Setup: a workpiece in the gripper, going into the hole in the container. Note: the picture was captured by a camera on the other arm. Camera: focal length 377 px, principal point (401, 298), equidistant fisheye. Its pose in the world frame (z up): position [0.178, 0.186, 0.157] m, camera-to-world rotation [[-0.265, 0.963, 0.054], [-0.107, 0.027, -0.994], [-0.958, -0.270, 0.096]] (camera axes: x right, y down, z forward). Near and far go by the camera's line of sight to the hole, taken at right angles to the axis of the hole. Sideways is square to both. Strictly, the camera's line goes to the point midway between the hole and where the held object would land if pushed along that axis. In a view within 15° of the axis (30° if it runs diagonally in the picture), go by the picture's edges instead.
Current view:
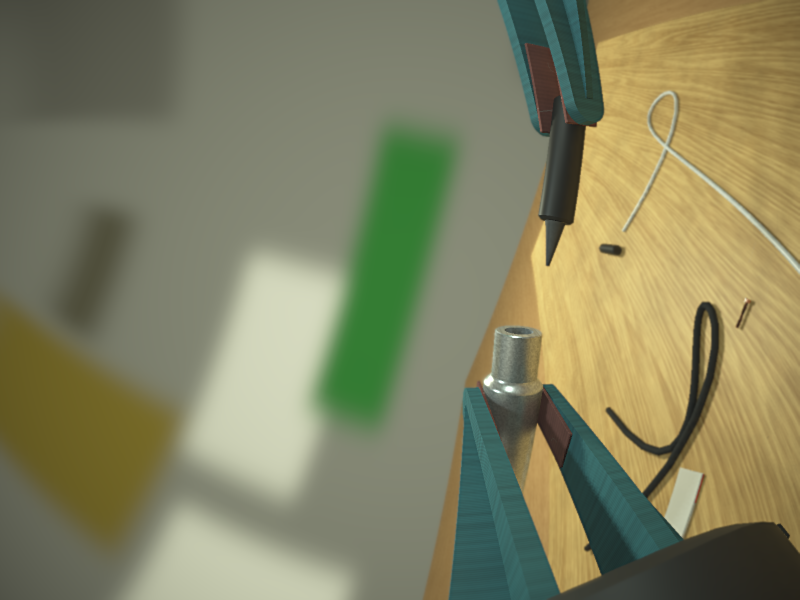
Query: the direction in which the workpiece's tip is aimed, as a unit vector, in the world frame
[0.99, -0.11, -0.08]

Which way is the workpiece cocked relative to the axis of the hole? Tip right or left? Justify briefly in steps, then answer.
Tip at (547, 266)
50 mm back along its center line: (568, 126)
If it were straight, that would be at (548, 121)
The difference has a component of 19.8 px right
At about 2.83 px/mm, that's 19.8 / 2.83 = 7.0 mm
Its tail end leans asin(7.0 / 50) = 8° that way, so its tip points left
So: Left

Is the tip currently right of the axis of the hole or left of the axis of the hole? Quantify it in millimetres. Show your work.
Tip at (547, 266), hole at (518, 330)
Gap along the axis ≈ 23.0 mm
Pushed straight in, it lands at (541, 332)
Its miss has a component of 23.0 px right
Scale that way ≈ 2.83 px/mm
Offset = 23.0 / 2.83 = 8.1 mm
So: Right, 8.1 mm

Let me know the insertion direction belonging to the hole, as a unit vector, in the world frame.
[0.96, -0.14, -0.23]

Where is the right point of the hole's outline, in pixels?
(533, 332)

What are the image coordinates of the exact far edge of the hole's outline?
(519, 327)

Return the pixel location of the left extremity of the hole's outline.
(504, 329)

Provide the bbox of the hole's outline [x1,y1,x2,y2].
[504, 327, 533, 334]
